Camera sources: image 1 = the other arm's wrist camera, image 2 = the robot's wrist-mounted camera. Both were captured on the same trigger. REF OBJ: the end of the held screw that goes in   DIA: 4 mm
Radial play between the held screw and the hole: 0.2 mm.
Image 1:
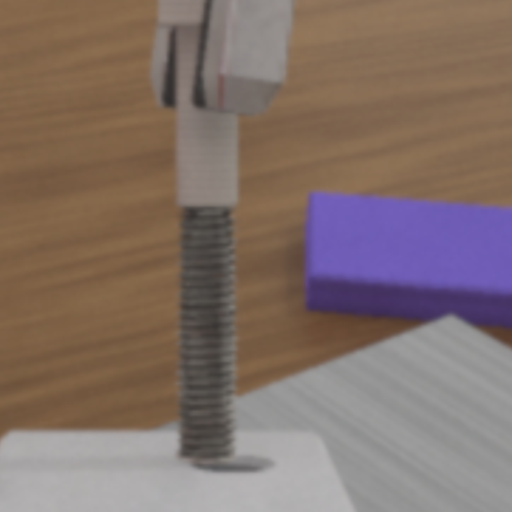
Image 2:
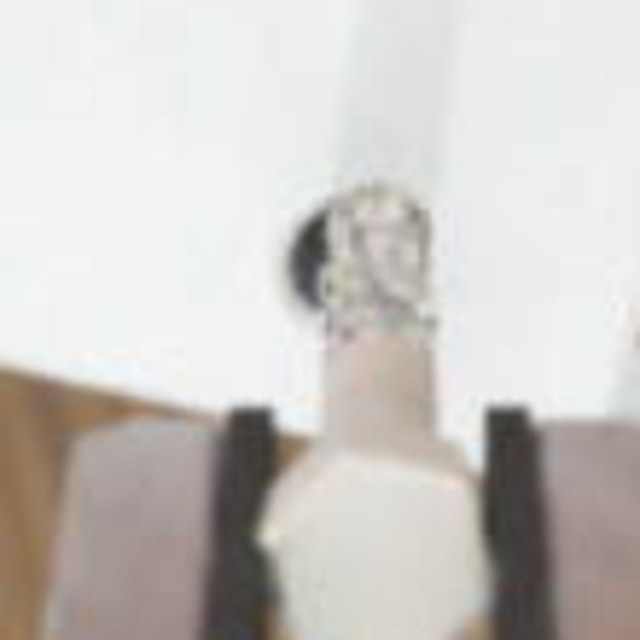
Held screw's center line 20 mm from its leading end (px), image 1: (207, 150)
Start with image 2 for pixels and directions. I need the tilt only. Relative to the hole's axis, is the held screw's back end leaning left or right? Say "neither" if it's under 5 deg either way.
neither
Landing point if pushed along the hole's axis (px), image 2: (379, 230)
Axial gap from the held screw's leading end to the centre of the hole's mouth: 0.1 mm
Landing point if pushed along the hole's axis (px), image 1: (206, 461)
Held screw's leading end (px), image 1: (206, 458)
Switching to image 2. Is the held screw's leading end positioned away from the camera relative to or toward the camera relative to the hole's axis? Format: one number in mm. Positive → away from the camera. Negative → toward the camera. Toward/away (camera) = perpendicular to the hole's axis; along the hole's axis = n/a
-1.5
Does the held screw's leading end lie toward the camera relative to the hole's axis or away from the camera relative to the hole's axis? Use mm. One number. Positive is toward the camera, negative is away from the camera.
+1.5
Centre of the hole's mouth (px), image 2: (347, 268)
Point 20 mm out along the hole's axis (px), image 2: (341, 471)
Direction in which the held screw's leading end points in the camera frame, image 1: [0.00, 1.00, 0.06]
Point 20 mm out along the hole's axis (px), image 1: (233, 153)
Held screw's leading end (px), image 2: (379, 231)
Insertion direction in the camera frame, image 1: [0.00, 1.00, 0.06]
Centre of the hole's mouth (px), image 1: (233, 463)
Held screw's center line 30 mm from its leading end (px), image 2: (378, 554)
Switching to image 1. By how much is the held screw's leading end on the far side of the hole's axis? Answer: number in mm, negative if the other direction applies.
+0.7
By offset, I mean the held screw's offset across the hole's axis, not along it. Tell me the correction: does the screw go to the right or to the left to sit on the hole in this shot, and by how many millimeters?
To the right, 1.7 millimeters
